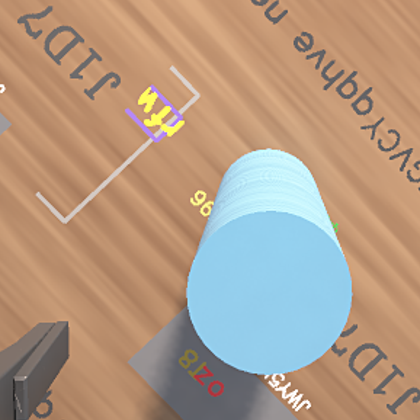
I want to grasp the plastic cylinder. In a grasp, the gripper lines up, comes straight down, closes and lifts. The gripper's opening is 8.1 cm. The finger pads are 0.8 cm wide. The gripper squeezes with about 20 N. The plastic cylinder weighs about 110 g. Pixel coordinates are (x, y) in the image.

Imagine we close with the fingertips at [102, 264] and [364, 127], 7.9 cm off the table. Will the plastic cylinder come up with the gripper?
No.
